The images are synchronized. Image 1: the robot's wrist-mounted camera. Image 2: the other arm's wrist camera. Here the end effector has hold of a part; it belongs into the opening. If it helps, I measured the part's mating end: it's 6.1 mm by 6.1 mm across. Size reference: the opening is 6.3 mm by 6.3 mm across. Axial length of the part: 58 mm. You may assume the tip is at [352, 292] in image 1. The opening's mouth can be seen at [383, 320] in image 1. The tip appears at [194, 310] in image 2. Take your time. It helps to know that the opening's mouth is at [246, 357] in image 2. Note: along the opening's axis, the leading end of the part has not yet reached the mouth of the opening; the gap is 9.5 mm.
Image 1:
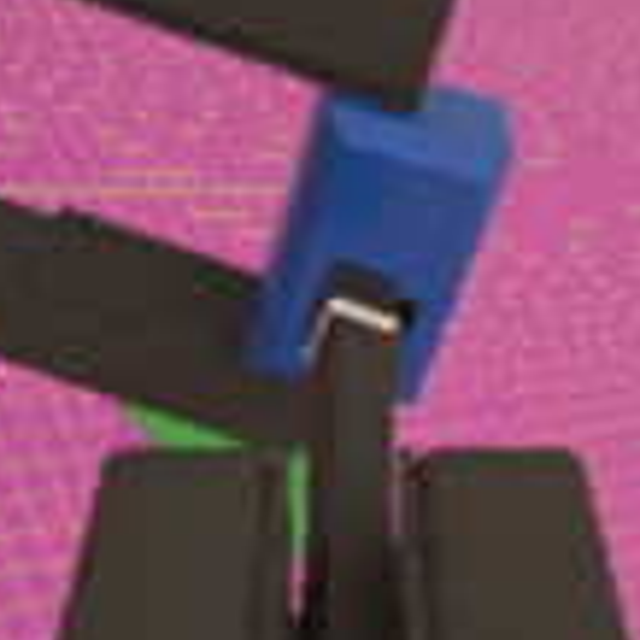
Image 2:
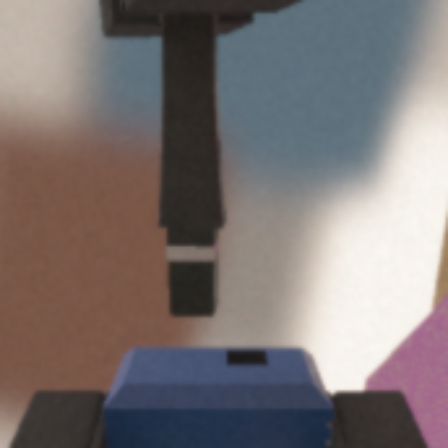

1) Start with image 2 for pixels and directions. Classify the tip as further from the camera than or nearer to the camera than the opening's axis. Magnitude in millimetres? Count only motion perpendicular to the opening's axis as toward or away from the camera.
nearer, 6 mm

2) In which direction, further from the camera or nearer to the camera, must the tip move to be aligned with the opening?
further

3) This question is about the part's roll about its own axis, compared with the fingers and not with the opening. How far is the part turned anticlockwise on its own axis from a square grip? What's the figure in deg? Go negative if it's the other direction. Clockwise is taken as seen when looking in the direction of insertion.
-22

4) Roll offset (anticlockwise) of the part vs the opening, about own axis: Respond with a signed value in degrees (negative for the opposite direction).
-6
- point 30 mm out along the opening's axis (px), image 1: [387, 507]
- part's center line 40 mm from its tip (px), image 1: [346, 589]
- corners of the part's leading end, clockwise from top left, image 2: [177, 303], [218, 304], [213, 318], [169, 316]
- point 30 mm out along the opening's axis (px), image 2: [250, 151]
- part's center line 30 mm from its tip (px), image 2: [190, 69]
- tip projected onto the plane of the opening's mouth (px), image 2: [195, 372]
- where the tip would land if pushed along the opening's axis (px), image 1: [353, 243]
